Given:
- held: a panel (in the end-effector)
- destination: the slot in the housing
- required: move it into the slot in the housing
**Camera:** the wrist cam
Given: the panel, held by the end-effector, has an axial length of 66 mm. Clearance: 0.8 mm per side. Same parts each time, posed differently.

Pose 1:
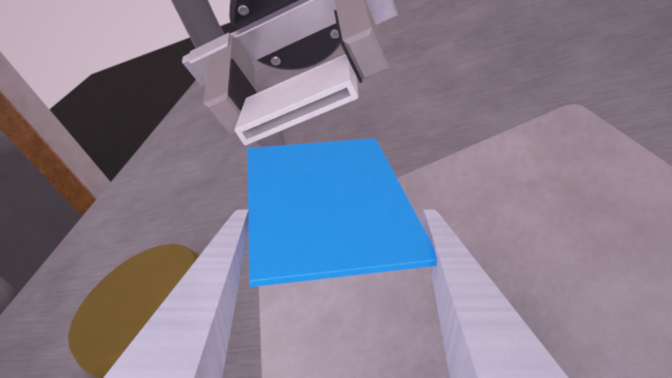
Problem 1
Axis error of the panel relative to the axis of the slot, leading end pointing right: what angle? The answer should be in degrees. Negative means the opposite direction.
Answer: -9

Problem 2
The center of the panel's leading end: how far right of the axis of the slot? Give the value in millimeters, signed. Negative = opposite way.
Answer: 8

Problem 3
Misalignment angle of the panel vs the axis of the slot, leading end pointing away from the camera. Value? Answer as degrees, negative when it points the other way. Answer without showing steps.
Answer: 5

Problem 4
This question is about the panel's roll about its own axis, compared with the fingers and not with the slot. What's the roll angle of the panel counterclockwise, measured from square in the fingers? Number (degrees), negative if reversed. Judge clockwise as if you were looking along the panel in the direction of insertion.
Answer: 0

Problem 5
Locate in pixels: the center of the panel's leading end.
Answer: (312, 145)

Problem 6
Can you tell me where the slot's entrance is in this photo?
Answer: (294, 114)

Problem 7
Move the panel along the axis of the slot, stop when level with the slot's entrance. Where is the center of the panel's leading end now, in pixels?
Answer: (315, 112)

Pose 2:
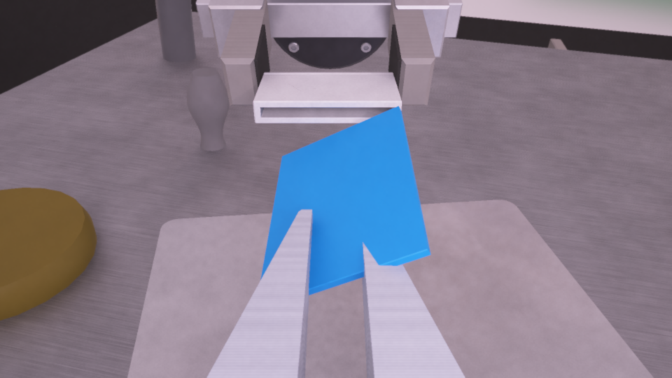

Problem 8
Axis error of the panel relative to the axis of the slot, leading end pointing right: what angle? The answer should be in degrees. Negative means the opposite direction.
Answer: 0

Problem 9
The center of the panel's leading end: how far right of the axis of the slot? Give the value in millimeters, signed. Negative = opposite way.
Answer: 4

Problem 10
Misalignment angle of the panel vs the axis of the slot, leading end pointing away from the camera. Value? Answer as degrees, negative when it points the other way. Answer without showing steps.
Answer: -5

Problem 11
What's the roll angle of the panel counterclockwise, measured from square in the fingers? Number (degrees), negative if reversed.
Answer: 27

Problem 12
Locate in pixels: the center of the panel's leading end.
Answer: (339, 134)

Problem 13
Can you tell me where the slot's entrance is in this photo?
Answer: (327, 112)

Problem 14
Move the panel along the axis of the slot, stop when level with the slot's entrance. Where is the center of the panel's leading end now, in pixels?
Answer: (339, 128)

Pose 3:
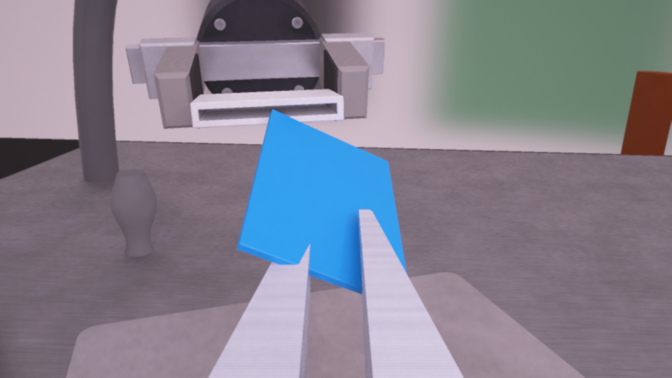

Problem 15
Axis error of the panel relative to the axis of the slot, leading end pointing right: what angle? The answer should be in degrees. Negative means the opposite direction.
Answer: 9

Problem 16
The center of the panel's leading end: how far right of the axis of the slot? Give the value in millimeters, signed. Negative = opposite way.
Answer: 20

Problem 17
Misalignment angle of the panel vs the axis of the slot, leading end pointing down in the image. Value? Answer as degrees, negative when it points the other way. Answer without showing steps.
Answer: -19

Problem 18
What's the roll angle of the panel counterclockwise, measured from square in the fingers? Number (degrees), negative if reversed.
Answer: -27

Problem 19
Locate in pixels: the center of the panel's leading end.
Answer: (330, 138)

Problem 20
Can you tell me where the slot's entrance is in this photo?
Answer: (269, 112)

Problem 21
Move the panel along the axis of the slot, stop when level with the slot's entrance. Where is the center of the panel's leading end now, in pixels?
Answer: (330, 137)

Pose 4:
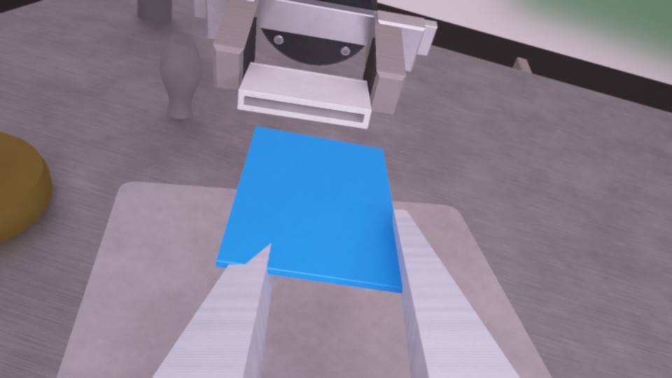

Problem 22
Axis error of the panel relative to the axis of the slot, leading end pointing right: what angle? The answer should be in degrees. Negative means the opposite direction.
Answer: 0

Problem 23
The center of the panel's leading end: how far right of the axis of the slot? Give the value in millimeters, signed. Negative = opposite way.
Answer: 6

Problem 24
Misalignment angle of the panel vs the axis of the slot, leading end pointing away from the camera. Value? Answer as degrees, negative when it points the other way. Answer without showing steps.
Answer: 0

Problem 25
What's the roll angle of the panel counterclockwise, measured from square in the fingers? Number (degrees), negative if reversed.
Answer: -12

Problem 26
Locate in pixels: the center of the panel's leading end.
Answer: (319, 140)

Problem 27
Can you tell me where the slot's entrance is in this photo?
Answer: (304, 109)

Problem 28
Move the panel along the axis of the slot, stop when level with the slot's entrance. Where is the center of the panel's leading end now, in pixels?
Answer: (321, 112)

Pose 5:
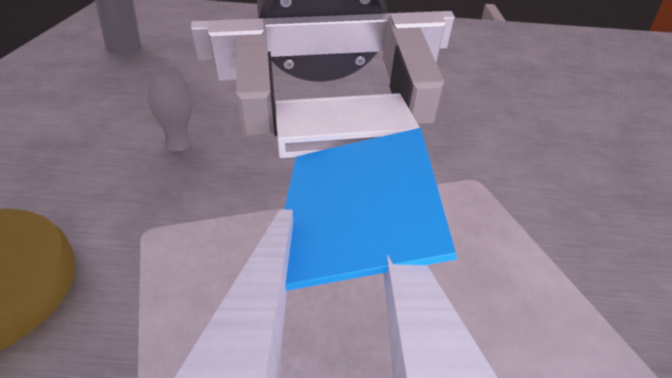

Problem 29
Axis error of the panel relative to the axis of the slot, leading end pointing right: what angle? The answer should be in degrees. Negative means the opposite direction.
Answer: 8

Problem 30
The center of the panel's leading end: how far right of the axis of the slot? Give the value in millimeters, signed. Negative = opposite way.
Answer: 2

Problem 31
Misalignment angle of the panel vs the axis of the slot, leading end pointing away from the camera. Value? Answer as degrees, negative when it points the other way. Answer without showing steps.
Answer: 7

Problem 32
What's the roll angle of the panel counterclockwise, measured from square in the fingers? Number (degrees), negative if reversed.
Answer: 15

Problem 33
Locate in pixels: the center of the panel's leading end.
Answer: (357, 144)

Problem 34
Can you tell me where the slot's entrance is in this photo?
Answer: (350, 143)

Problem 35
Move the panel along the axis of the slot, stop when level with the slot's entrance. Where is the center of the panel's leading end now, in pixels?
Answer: (356, 139)
